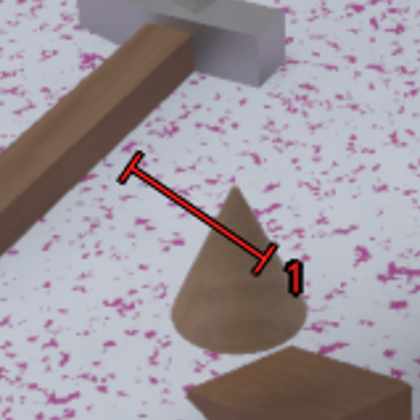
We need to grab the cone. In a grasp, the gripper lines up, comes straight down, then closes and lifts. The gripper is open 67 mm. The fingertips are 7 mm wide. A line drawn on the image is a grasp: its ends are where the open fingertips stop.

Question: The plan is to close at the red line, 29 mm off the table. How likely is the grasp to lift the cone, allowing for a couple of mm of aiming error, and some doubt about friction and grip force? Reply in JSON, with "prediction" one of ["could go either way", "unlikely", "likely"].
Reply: {"prediction": "likely"}
